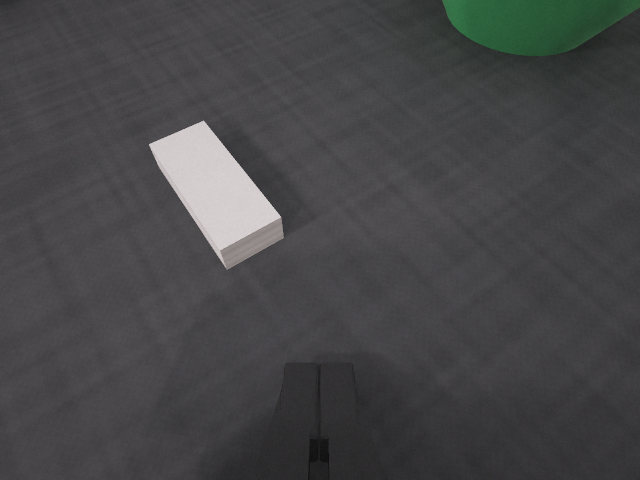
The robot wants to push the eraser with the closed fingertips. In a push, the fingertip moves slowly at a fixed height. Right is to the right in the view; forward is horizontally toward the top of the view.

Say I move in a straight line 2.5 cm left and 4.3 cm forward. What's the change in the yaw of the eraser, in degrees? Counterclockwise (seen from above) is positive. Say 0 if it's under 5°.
0

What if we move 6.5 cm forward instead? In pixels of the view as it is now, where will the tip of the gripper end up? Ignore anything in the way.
[319, 189]

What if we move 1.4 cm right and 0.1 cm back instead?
[369, 376]

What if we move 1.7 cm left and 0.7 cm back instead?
[254, 401]

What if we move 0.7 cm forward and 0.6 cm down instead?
[319, 355]

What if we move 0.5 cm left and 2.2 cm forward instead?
[303, 298]
